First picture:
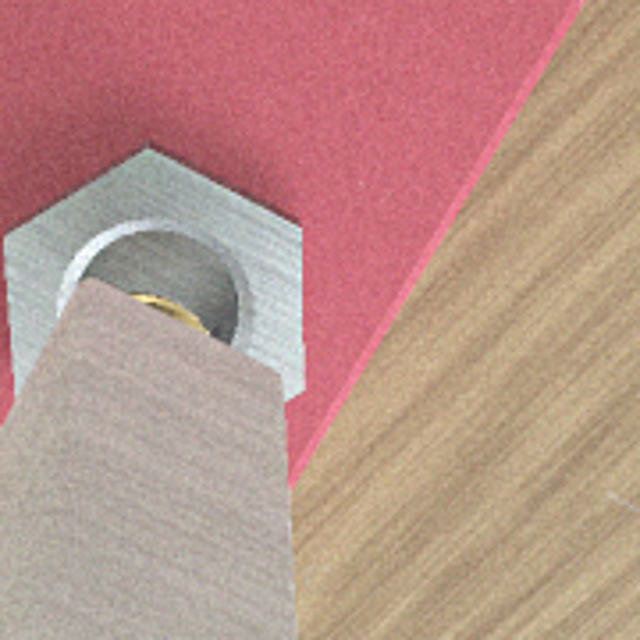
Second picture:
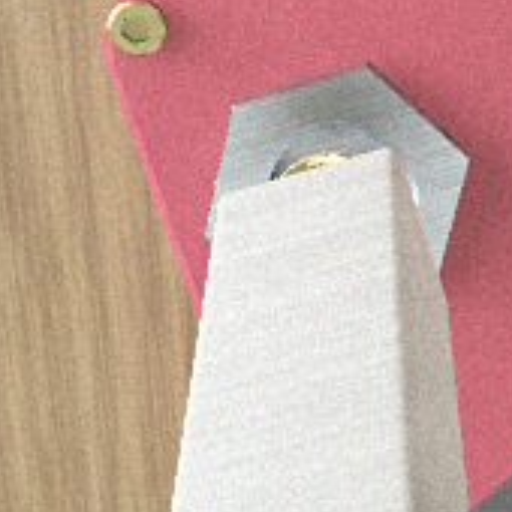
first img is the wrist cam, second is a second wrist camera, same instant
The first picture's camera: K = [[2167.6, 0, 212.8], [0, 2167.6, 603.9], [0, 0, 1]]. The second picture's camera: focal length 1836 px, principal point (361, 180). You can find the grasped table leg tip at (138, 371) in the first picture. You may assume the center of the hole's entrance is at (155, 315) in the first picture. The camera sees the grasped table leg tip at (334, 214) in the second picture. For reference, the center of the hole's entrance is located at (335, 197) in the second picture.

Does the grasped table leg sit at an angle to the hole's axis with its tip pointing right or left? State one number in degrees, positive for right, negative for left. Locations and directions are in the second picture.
0

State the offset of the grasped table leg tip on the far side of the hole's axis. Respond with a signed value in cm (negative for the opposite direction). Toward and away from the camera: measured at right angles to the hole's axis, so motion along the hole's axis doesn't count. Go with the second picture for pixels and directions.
-0.2

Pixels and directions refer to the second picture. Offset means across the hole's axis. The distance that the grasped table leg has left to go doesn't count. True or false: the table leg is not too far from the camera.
True

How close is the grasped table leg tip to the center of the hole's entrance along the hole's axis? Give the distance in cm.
1.2 cm

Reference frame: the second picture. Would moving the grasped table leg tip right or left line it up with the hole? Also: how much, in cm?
0.0 cm

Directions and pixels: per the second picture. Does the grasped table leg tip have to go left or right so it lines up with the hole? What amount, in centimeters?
0.0 cm

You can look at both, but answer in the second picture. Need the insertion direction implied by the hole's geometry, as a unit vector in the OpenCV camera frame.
[-0.01, -0.33, 0.94]

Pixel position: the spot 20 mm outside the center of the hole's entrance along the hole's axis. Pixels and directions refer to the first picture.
(151, 386)

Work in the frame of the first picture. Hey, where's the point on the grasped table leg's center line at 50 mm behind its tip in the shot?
(118, 607)

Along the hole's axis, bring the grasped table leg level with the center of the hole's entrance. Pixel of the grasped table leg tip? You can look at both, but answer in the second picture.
(335, 181)

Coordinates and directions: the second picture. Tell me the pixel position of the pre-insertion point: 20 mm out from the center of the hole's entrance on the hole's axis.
(335, 258)

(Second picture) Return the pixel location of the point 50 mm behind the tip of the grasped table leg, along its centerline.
(331, 410)

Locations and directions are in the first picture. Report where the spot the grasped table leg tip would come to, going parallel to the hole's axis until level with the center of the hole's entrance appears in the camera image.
(141, 330)
